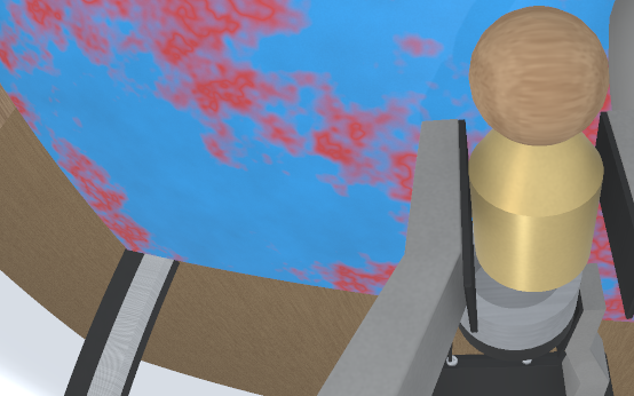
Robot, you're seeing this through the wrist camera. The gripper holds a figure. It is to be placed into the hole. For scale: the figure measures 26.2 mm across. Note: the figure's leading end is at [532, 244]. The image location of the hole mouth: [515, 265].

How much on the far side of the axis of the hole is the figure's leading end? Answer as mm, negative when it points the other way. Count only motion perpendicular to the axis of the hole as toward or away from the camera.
-8.7
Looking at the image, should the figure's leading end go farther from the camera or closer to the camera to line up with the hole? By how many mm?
8.7 mm farther
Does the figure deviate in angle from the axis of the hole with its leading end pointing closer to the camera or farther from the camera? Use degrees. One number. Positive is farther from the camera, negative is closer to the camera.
-3
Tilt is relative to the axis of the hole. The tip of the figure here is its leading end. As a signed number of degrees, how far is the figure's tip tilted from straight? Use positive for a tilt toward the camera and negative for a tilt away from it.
+3°
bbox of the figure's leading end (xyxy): [477, 203, 588, 291]
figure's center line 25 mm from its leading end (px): [536, 165]
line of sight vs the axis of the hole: 33 degrees
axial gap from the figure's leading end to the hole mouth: 22.5 mm
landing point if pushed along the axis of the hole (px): [530, 293]
